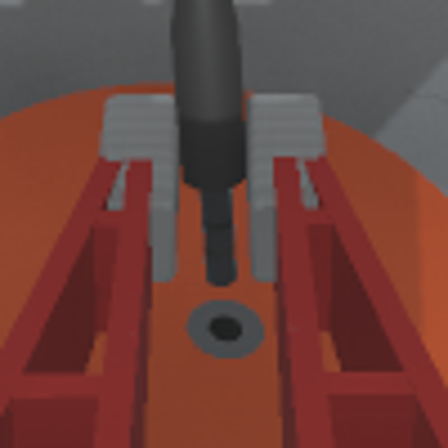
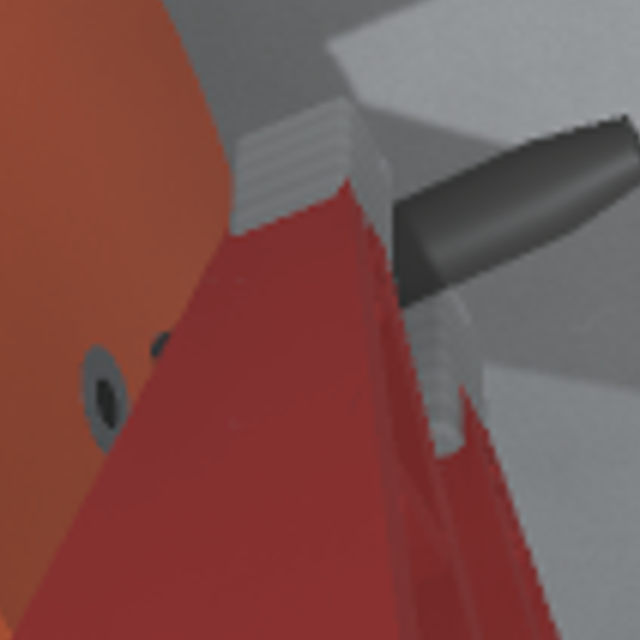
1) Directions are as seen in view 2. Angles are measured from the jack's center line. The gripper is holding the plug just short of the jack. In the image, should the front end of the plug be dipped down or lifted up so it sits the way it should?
up

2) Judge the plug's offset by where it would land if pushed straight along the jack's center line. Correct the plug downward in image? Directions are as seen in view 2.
Yes

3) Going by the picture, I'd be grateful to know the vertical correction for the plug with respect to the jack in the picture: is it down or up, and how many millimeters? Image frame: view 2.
Down, 2 mm

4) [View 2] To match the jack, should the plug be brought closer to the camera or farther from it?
Closer

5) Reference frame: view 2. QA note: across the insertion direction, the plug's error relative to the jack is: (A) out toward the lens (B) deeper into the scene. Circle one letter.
B
